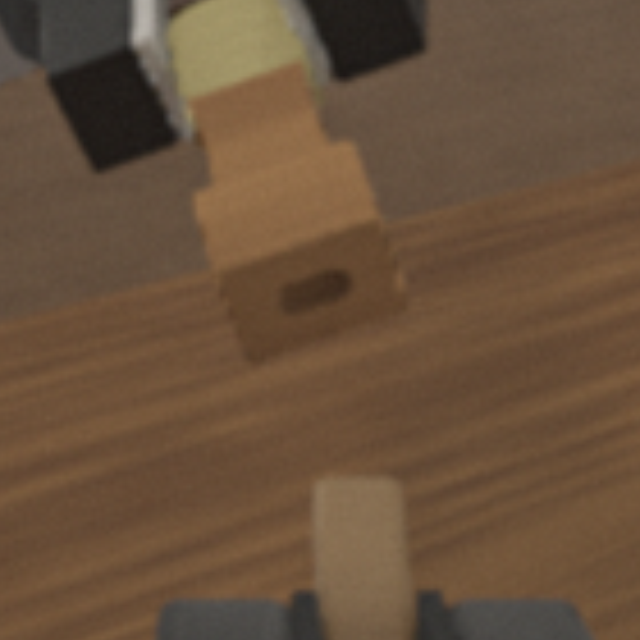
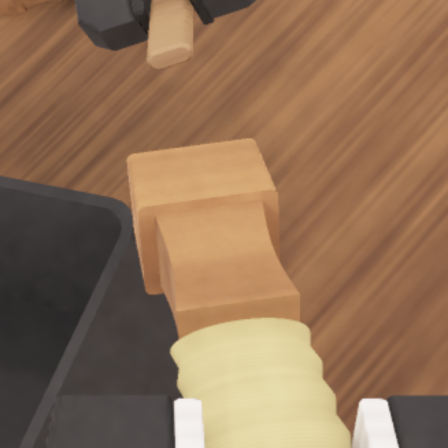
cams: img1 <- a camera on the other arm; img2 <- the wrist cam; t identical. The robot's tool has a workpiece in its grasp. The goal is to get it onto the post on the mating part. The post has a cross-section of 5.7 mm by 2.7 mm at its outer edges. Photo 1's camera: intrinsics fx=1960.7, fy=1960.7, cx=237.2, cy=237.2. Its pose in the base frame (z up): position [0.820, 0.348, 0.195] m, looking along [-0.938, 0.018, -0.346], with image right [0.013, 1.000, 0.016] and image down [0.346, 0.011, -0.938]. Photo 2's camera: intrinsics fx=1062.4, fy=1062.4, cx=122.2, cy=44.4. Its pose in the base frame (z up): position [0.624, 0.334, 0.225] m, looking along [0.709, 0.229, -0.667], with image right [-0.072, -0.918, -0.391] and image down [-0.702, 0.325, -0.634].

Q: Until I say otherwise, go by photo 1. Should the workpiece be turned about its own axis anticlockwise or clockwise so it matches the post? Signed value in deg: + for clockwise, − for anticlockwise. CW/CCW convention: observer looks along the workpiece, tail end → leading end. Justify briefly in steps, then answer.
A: Across its leading end, its midline runs from x=230, y=321 to x=396, y=263
Matched to the post, that would run from x=226, y=302 to x=399, y=283
So it's rolled about 17° clockwise
=> -17
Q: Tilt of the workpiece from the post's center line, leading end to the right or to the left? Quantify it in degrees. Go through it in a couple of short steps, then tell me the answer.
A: Leading end at x=313, y=292
30 mm back along its center line: x=242, y=71
If it were straight, that would be at x=302, y=67
The difference has a component of 60.2 px to the left
At about 11.82 px/mm, that's 60.2 / 11.82 = 5.1 mm
Its tail end leans asin(5.1 / 30) = 10° that way, so its leading end points to the right
=> 10 degrees right
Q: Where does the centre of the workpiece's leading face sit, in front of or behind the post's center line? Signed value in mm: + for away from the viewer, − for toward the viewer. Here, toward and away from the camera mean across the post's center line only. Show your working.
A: Photo 1: leading end at x=313, y=292, post at x=356, y=488
Photo 2: leading end at x=193, y=186, post at x=169, y=58
Let g be the gap along the axis, d the offset away from photo 1's camera, and s the offset to the right in photo 1
s ≈ -2.1 mm
In photo 1 it looks 14.3 mm out along the axis: 0.71 g - 0.7 d - 0.01 s = 14.3
In photo 2 it looks 12.7 mm out along the axis: 0.49 g + 0.83 d + 0.28 s = 12.7
Solving: g = 22.7 mm, d = 2.6 mm
=> +2.6
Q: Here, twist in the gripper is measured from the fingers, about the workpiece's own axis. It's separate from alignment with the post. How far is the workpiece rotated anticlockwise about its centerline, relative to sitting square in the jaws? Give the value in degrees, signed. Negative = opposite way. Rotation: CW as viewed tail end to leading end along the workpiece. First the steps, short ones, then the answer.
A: Across its leading end, its midline runs from x=230, y=321 to x=396, y=263
Square in the fingers, that would run from x=233, y=327 to x=394, y=257
So it's rolled about 5° anticlockwise
=> +5
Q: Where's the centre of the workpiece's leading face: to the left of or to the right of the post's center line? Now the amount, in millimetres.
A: 2.1 mm left
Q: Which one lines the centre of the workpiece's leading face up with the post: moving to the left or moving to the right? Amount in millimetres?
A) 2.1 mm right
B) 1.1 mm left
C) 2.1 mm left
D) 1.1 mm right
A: A
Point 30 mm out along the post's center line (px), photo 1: x=337, y=201
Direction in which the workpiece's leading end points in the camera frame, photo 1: [0.17, 0.60, -0.78]
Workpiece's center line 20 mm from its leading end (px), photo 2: x=233, y=318
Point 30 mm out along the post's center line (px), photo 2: x=163, y=216
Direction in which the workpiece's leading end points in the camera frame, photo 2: [-0.10, -0.42, 0.90]
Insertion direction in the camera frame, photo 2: [0.06, -0.48, 0.88]
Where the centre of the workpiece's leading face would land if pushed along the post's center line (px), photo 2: x=193, y=72
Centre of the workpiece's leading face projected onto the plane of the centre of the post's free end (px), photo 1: x=324, y=519
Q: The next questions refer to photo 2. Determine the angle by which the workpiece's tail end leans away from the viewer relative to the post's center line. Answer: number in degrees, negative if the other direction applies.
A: -3
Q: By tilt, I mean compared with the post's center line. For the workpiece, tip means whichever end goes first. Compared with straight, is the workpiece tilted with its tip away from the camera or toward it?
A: It's tilted with its tip away from the camera.
